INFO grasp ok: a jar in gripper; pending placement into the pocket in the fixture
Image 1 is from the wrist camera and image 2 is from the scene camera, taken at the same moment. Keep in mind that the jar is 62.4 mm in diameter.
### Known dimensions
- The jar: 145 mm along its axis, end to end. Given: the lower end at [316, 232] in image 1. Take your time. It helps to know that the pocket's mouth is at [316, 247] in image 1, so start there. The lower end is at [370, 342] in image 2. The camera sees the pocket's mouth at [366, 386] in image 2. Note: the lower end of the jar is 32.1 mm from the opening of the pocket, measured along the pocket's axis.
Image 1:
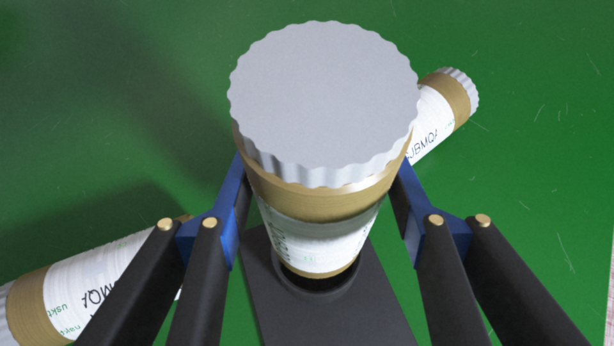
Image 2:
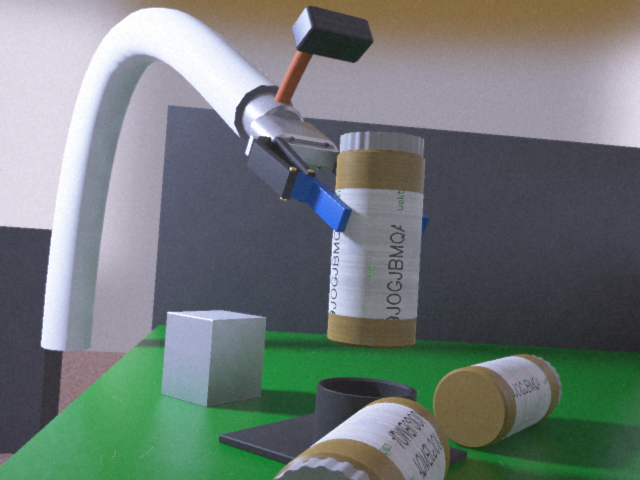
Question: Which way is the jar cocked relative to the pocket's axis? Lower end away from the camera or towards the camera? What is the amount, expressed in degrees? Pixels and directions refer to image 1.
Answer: 0°

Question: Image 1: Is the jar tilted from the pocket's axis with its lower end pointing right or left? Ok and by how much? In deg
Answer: left, 1°

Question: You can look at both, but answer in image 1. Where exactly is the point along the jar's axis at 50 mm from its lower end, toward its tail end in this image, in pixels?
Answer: [318, 204]

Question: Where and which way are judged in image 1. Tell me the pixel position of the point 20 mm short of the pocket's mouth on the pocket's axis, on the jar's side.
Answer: [316, 239]

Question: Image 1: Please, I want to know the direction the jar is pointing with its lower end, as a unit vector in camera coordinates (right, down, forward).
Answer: [0.01, 0.47, 0.88]

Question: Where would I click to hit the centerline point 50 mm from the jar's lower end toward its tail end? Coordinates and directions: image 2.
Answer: [374, 272]

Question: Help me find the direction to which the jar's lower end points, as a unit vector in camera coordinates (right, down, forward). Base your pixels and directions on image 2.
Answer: [-0.06, 1.00, -0.01]

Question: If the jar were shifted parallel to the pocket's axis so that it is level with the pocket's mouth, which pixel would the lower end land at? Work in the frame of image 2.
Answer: [367, 387]

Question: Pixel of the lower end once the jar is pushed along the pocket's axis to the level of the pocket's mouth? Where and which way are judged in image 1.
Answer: [316, 245]
